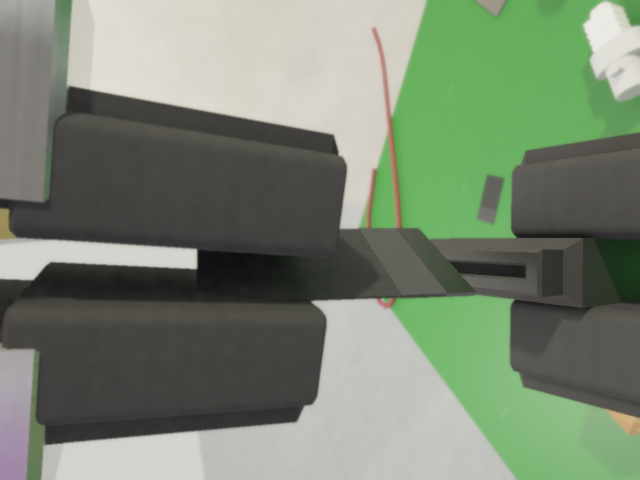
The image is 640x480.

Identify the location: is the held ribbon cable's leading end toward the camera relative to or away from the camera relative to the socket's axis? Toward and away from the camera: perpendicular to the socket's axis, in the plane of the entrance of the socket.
away

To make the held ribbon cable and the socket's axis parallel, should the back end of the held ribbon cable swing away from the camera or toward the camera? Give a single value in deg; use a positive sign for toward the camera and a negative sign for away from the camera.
18

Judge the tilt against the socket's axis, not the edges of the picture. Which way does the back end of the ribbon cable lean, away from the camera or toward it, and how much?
Away from the camera, 18 degrees.

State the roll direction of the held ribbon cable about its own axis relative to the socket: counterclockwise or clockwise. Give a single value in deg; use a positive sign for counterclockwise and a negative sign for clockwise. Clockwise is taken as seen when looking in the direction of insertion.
-29

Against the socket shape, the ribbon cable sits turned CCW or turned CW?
CW

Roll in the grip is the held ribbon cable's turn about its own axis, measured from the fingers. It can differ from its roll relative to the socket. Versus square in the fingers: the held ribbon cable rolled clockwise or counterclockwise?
clockwise
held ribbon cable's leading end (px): (443, 258)
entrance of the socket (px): (463, 268)
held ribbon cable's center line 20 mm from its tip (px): (303, 260)
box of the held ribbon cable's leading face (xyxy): [418, 228, 475, 295]
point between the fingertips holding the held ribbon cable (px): (298, 266)
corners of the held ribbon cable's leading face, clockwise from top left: (419, 228), (475, 291), (474, 295), (418, 231)
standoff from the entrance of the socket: 2.4 mm
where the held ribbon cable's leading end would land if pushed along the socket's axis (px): (455, 258)
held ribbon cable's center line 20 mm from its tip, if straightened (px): (324, 258)
